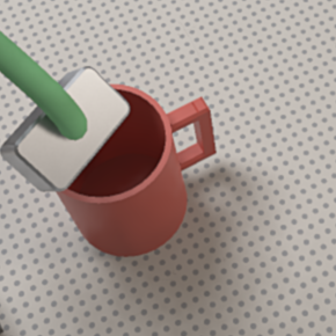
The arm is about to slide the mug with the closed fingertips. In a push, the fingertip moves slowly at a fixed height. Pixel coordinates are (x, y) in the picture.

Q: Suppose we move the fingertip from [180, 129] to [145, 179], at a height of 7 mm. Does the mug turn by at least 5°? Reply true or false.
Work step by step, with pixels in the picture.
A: In the picture, it goes mostly down.
The center of mass is at [128, 174]. Projected to the push's height, it's at [136, 194].
The push's line passes through the center of mass.
Pushing down, through the center of mass, slides it with almost no turn.
Answer: false
